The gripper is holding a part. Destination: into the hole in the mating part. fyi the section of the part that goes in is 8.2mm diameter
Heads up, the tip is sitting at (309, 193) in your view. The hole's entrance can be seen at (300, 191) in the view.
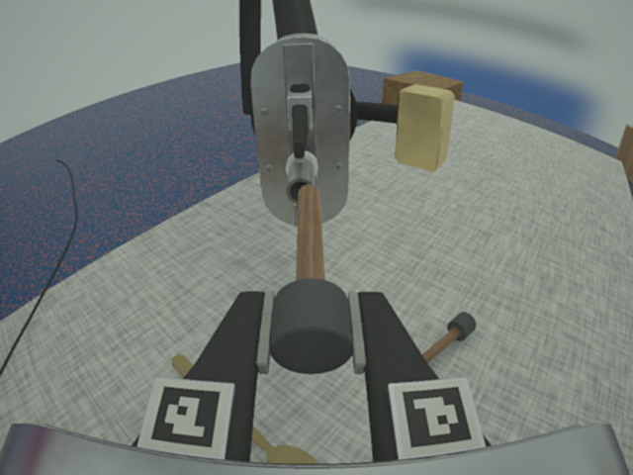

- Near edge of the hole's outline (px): (300, 181)
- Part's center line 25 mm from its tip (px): (309, 232)
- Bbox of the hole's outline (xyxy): [289, 181, 311, 201]
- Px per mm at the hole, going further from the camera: 2.3
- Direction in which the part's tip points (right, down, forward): [-0.02, -0.61, 0.79]
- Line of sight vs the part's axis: 30 degrees
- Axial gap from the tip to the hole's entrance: 6.6 mm
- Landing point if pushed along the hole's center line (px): (309, 186)

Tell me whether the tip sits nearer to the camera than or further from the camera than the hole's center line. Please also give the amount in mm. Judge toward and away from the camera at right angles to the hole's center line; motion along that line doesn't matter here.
2.5 mm nearer

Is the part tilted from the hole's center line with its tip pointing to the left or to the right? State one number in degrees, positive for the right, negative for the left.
-1

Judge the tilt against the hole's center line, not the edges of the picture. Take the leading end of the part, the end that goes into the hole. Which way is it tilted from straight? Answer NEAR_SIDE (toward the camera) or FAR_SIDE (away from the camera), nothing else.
NEAR_SIDE

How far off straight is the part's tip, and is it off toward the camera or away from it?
4°, toward the camera
